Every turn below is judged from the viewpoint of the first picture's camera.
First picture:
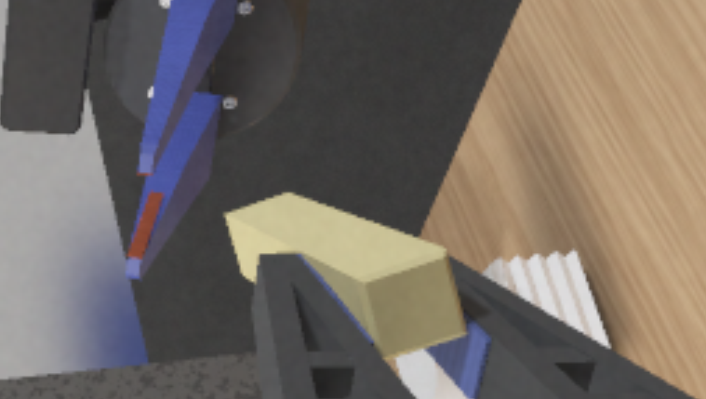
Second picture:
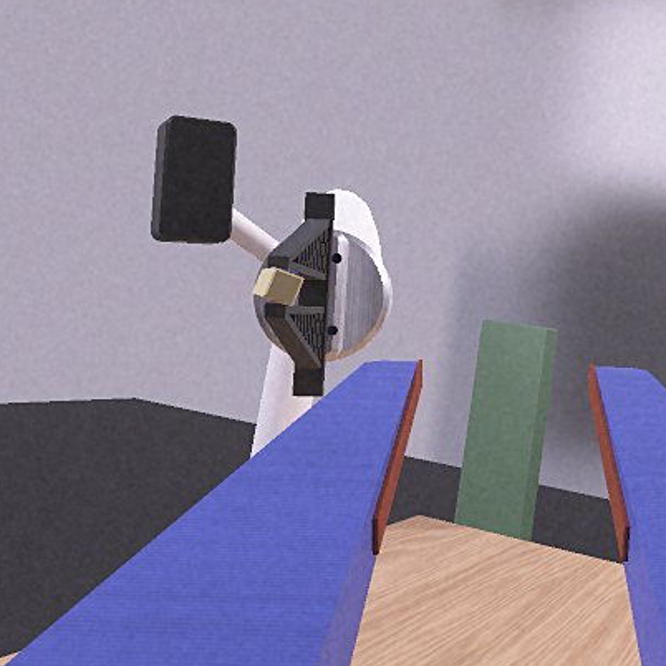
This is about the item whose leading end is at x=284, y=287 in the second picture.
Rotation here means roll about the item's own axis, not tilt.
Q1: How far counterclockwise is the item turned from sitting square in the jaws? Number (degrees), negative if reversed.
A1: 18
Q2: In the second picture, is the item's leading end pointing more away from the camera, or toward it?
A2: toward
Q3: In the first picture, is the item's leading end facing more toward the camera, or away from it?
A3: away
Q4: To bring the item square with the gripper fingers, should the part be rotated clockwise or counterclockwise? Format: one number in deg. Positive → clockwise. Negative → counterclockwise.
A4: 18
